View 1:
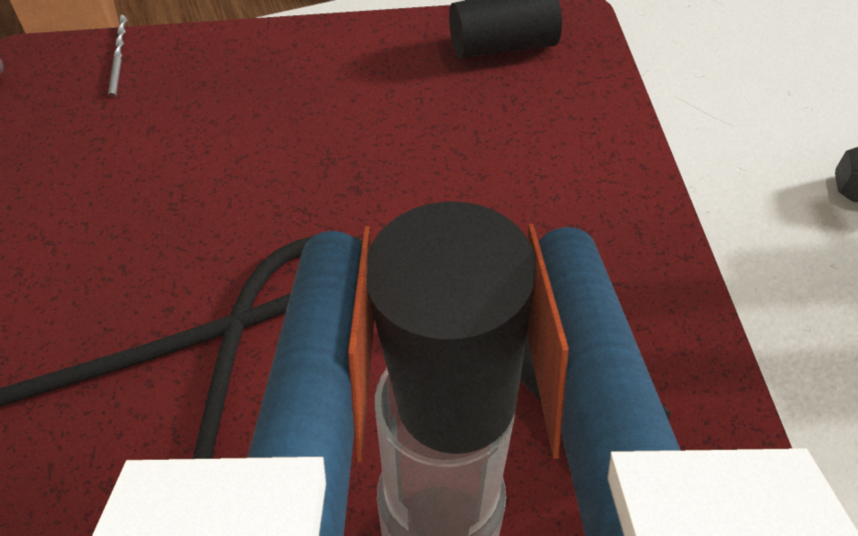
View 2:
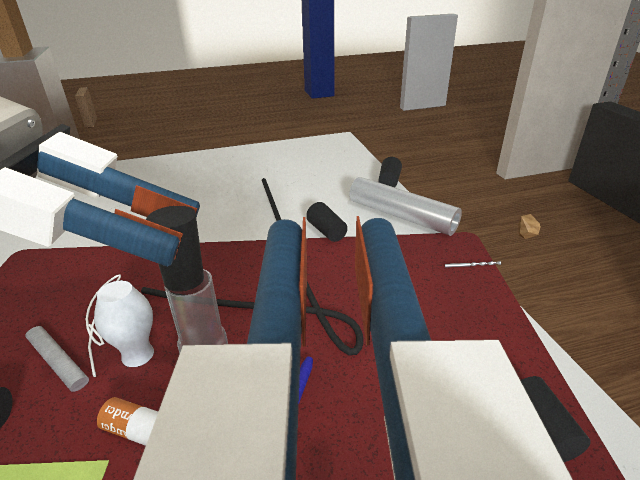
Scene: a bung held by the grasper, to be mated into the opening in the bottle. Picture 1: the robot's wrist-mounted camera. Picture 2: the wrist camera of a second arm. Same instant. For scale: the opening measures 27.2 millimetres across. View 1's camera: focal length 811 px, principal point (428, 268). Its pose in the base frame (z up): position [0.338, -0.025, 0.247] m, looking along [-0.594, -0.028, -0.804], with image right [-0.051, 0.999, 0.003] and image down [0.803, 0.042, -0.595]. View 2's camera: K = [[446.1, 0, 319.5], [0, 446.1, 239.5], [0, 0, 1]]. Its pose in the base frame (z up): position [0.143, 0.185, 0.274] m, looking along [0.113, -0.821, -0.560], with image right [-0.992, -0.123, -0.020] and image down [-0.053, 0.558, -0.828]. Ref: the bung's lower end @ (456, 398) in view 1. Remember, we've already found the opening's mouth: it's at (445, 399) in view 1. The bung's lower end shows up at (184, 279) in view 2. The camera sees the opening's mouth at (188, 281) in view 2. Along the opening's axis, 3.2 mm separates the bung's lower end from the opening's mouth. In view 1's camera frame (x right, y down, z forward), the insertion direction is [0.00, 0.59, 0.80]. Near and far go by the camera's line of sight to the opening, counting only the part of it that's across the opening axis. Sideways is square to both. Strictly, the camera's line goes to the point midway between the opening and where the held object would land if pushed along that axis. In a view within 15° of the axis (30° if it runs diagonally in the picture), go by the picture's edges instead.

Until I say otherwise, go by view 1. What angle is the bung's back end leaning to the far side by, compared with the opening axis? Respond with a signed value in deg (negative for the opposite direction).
0
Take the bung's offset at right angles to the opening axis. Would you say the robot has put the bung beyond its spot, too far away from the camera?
No
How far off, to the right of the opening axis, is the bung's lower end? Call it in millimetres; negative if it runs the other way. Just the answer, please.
2.3
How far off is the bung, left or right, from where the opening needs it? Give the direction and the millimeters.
2.3 mm right
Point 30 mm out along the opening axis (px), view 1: (448, 322)
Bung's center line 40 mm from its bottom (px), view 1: (450, 286)
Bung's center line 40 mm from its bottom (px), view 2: (172, 224)
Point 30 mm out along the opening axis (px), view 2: (179, 242)
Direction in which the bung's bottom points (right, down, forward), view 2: [0.01, 0.86, 0.52]
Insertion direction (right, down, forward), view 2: [0.02, 0.83, 0.56]
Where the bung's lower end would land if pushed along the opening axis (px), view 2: (185, 283)
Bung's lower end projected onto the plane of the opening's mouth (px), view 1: (456, 405)
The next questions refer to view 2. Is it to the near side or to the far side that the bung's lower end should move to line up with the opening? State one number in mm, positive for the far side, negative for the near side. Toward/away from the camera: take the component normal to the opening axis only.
1.4
